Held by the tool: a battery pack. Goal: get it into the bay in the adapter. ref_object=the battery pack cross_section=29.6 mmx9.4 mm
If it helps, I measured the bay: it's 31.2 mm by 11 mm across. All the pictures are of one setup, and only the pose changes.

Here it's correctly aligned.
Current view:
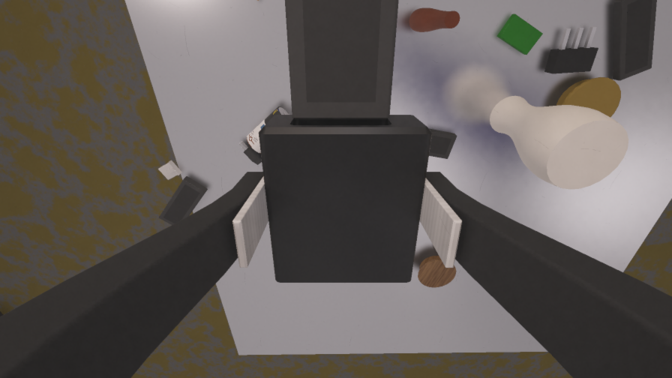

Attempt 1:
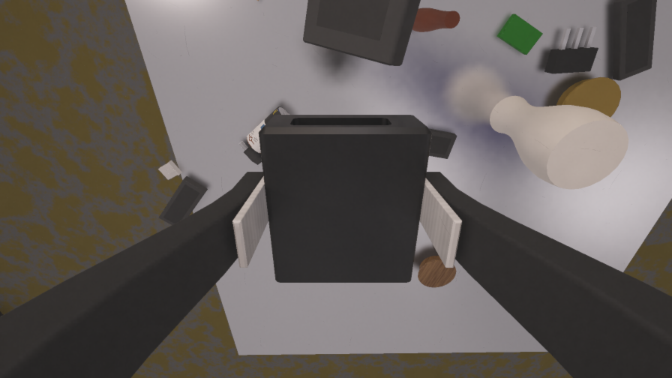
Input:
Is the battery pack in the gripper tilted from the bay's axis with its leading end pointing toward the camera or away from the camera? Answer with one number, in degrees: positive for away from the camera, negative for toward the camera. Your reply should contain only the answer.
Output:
4

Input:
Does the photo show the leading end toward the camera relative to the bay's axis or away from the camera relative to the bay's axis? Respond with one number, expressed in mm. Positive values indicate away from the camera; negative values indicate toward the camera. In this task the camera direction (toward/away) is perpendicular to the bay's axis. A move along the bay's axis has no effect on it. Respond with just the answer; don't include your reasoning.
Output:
0.7

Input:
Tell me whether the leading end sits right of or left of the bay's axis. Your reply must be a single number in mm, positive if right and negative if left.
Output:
2.8

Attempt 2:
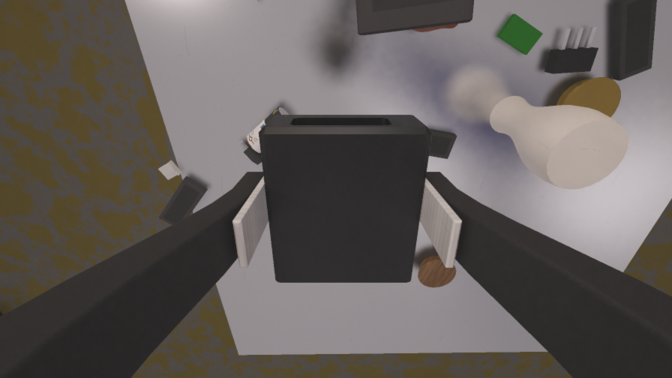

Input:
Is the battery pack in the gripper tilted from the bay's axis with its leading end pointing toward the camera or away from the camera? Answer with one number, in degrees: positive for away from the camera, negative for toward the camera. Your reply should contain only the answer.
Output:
2

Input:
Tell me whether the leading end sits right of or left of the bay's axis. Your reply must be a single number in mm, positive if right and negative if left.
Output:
19.7
